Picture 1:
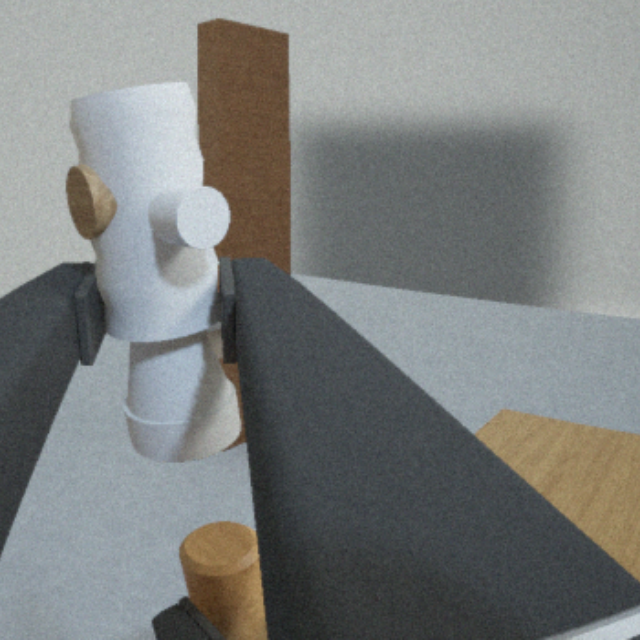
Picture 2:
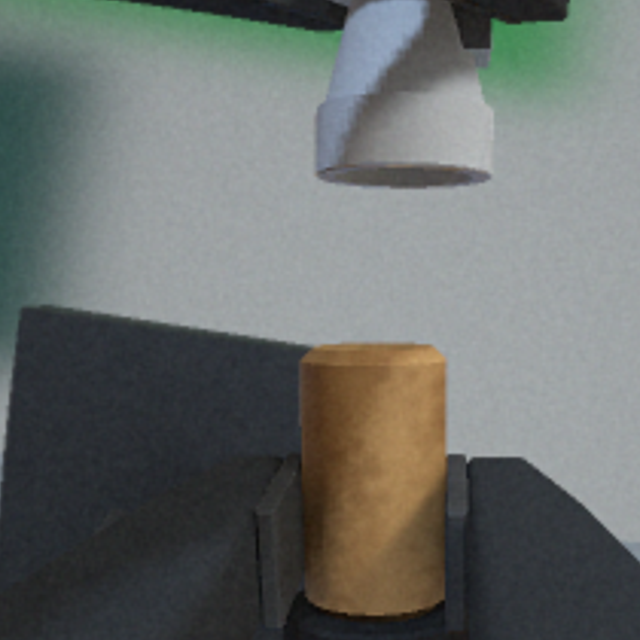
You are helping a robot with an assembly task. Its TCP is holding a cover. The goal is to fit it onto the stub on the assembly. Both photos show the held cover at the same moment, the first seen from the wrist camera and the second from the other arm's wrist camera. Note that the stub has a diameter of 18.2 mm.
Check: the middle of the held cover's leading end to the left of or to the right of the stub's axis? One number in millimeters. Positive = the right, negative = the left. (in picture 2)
4.0

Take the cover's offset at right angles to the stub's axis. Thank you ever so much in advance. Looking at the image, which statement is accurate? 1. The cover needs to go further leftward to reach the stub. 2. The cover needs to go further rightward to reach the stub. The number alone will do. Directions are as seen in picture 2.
1

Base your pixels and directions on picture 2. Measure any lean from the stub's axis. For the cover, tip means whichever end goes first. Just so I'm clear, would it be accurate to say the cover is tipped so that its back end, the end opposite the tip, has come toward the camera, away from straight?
No

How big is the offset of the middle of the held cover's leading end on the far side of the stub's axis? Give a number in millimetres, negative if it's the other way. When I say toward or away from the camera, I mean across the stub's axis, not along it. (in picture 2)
12.4

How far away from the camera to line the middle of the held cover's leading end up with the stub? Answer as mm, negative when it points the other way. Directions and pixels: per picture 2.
-12.4
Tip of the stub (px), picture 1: (219, 542)
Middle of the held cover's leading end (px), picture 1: (186, 433)
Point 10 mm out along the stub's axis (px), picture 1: (213, 508)
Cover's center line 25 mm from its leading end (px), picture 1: (166, 328)
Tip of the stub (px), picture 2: (373, 346)
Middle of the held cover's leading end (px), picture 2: (403, 177)
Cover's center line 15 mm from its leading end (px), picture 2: (405, 70)
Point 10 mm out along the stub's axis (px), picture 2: (373, 265)
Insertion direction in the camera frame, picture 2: [0.00, 1.00, 0.09]
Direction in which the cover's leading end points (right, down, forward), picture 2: [-0.01, 1.00, 0.05]
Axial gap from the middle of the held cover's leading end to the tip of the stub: 22.1 mm
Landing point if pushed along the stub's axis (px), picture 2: (404, 340)
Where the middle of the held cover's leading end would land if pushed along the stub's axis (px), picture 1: (200, 510)
